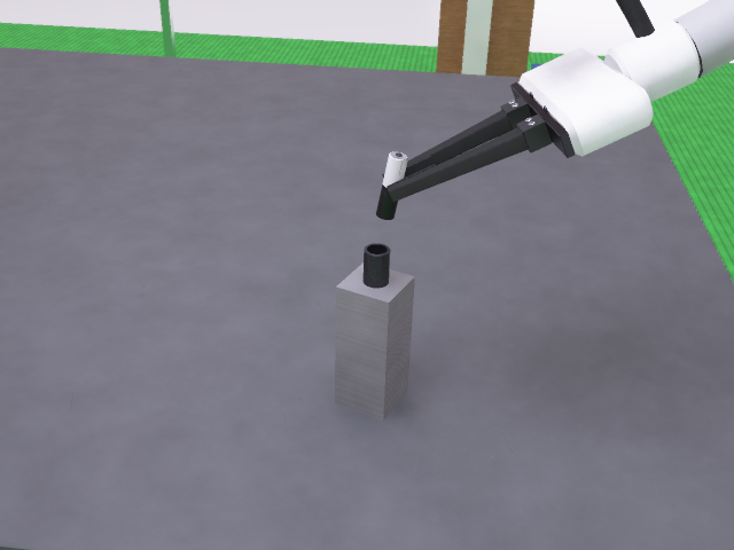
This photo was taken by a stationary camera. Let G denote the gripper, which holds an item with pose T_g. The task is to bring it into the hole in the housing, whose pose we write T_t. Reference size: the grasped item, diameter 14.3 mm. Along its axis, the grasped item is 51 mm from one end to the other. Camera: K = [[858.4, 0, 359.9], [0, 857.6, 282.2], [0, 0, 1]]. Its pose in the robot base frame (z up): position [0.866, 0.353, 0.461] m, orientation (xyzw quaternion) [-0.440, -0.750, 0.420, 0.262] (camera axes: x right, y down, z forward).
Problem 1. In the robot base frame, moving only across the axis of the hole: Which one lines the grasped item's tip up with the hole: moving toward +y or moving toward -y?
-y
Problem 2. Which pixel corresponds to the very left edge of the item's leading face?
x=375, y=214
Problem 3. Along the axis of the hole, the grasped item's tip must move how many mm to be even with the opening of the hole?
29 mm
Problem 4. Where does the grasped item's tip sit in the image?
x=384, y=215
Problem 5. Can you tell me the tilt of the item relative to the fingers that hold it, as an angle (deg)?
56 degrees
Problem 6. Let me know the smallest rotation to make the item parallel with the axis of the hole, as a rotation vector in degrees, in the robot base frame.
[9, 3, 0]
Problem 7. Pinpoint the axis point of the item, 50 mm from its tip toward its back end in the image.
x=398, y=155
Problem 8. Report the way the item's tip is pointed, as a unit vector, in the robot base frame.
[0.06, -0.15, -0.99]
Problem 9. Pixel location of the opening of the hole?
x=377, y=249
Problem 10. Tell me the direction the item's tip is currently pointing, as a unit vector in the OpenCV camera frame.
[-0.19, 0.83, 0.52]
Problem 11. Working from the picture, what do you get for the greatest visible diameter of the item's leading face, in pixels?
19 px
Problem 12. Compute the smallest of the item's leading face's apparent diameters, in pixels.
8 px
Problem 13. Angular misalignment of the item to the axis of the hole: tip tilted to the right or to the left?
Left
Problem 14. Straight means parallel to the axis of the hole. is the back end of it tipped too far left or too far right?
right
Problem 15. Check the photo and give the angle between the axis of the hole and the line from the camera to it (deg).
62 degrees
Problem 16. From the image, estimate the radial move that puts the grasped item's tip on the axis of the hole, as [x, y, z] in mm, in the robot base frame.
[2.0, -4.5, 0.0]
